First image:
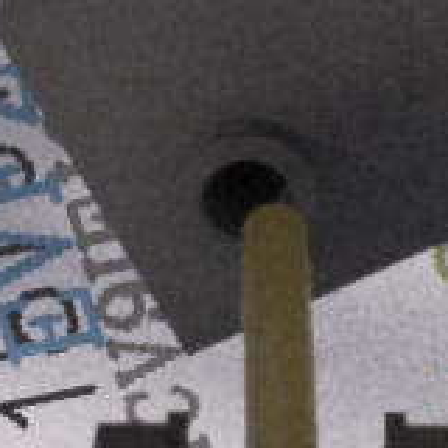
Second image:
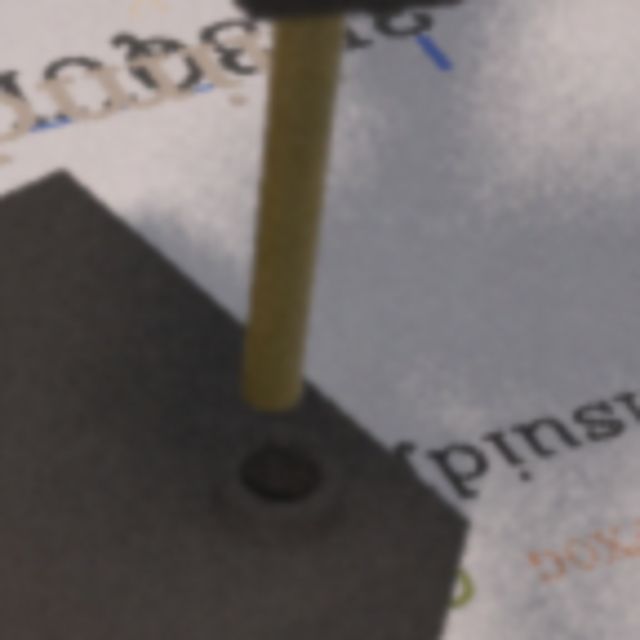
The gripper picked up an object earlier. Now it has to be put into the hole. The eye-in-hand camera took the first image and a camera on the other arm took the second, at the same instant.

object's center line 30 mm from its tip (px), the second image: [305, 57]
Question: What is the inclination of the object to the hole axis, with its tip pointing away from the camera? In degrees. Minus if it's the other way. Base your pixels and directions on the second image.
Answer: 0
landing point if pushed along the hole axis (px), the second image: [264, 455]
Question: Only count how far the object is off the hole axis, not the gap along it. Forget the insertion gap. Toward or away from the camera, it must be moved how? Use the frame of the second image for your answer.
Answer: Toward the camera
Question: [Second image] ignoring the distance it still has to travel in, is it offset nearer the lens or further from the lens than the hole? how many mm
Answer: further from the lens, 1.7 mm
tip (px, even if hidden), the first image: [274, 230]
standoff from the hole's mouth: 6.8 mm
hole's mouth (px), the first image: [247, 202]
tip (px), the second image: [270, 394]
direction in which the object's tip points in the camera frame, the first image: [0.02, -0.45, 0.90]
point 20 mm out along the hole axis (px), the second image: [302, 278]
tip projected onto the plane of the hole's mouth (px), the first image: [273, 191]
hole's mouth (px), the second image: [280, 471]
